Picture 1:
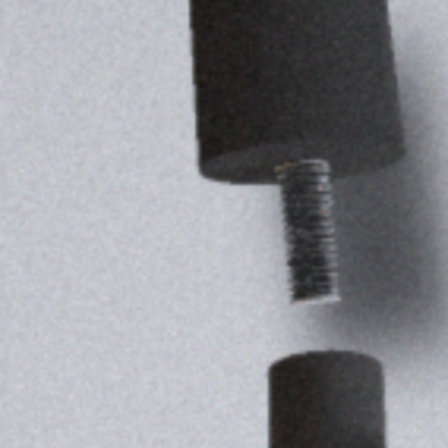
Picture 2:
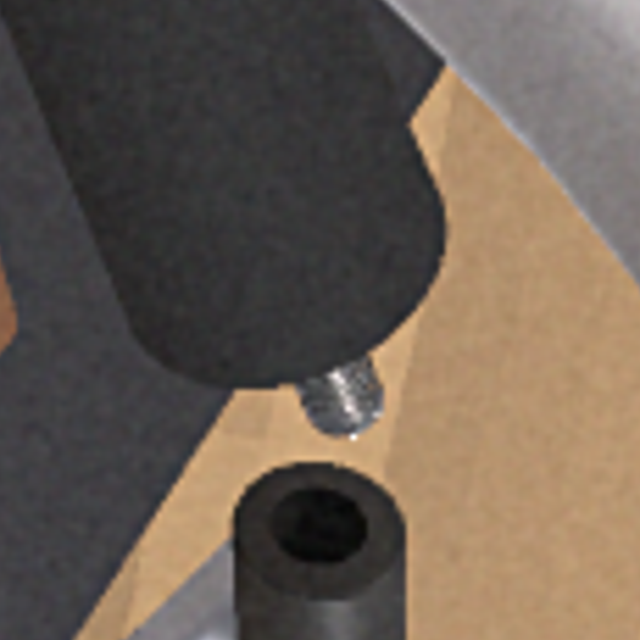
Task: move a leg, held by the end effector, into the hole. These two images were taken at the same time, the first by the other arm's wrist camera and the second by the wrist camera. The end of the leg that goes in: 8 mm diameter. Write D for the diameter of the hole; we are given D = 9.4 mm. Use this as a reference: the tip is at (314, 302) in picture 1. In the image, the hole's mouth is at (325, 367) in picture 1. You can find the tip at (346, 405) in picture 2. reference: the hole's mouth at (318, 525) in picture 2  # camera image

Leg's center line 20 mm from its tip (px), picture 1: (302, 168)
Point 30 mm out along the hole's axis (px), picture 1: (319, 178)
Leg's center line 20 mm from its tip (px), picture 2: (282, 255)
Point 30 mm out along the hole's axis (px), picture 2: (312, 272)
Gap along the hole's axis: 11.7 mm
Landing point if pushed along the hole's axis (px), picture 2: (347, 500)
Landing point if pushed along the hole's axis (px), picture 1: (316, 376)
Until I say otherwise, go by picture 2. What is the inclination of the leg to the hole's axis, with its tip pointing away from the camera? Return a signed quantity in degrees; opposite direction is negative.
6.1
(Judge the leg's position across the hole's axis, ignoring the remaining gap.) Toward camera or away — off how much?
3.3 mm away from the camera.
